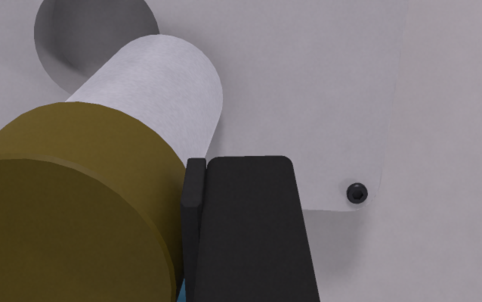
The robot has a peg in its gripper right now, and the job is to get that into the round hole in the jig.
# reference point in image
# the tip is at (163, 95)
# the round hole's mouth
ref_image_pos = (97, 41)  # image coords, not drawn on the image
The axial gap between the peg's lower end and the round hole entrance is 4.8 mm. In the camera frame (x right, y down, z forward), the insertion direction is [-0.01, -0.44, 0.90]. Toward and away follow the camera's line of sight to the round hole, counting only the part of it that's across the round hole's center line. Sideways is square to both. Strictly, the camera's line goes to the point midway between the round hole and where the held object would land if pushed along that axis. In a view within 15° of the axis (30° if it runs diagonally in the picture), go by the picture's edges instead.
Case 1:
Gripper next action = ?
Swing the peg's back end 4° right and 4° to the near side, pivoting on its tip. Shift the peg 17.5 mm left and 1.7 mm to the near side. Then slide it straight in.

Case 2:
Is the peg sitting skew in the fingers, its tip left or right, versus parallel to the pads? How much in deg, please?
6° right
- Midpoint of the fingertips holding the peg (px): (72, 230)
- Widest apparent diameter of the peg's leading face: 123 px
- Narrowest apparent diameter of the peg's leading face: 113 px
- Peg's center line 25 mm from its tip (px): (137, 134)
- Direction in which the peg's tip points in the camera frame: [0.09, -0.45, 0.89]
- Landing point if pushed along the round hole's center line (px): (165, 89)
